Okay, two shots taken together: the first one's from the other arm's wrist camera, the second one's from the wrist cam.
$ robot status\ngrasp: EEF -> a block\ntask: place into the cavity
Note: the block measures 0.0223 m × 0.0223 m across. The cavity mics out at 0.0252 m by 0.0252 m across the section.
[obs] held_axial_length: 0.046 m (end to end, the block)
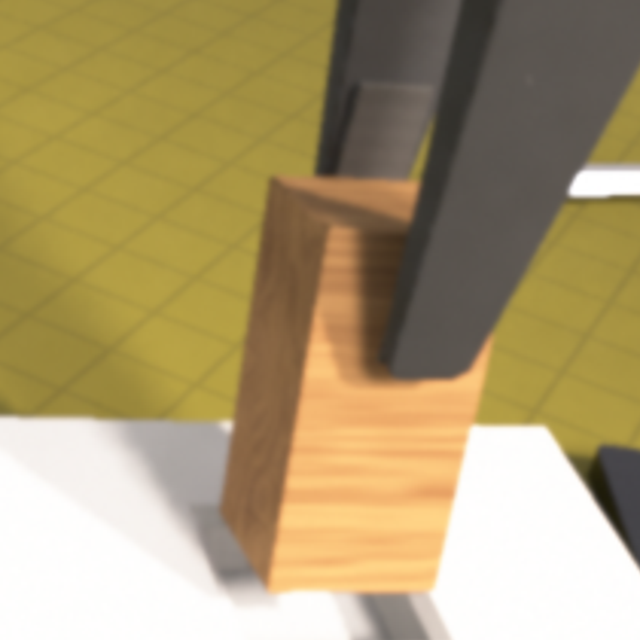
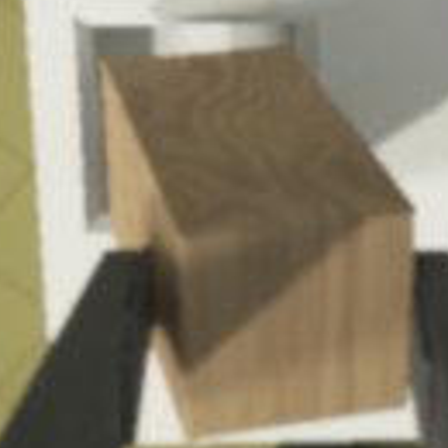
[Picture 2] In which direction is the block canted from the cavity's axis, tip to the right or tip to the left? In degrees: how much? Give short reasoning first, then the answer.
Tip at [198, 138]
30 mm back along its center line: [257, 249]
If it were straight, that would be at [200, 254]
The difference has a component of 57.5 px to the right
At about 9.73 px/mm, that's 57.5 / 9.73 = 5.9 mm
Its rear end leans asin(5.9 / 30) = 11° that way, so its tip points to the left
Answer: 11° left
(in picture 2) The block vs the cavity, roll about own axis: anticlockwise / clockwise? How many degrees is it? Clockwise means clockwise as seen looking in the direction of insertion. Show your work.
Across its tip, its midline runs from [109, 147] to [284, 129]
Matched to the cavity, that would run from [109, 146] to [284, 130]
So it's rolled about 1° anticlockwise
Answer: 1° anticlockwise
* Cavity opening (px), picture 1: [317, 572]
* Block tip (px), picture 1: [323, 552]
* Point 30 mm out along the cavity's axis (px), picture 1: [373, 381]
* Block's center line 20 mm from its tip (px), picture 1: [349, 411]
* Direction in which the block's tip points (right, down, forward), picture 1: [-0.10, 0.89, 0.45]
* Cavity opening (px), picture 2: [198, 127]
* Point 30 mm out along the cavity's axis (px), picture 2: [200, 239]
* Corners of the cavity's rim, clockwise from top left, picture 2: [90, 30], [302, 28], [298, 217], [99, 220]
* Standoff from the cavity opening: 3.4 mm
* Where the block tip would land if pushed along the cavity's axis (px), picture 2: [198, 127]
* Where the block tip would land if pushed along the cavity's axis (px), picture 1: [317, 572]
